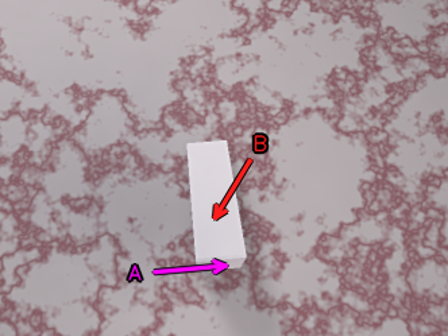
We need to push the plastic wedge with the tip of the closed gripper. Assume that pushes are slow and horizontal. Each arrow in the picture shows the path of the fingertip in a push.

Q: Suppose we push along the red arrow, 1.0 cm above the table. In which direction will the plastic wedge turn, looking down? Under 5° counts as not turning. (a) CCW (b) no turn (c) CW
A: a
